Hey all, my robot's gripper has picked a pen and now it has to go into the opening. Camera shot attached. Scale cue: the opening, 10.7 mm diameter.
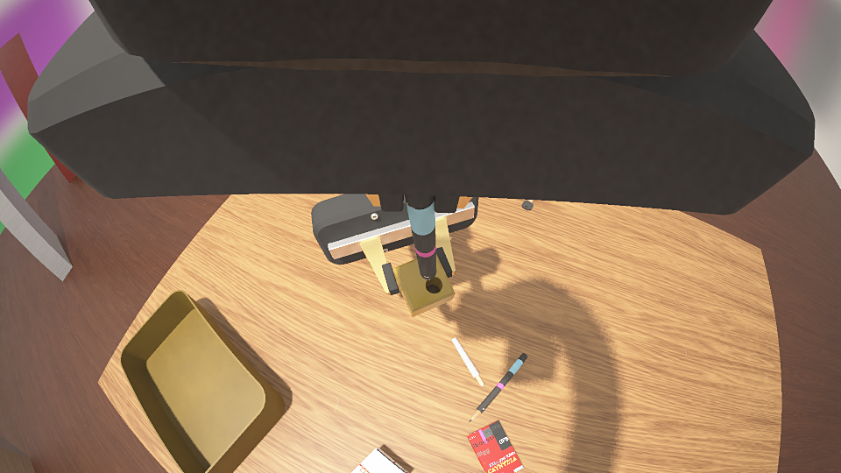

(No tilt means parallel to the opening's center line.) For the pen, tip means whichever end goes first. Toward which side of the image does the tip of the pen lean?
Right
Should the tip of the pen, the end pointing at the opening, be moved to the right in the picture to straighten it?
No
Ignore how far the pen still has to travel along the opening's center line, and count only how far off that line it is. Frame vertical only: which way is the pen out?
Toward the bottom
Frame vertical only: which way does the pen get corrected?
Toward the top
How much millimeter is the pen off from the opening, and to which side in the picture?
3.8 mm to the left
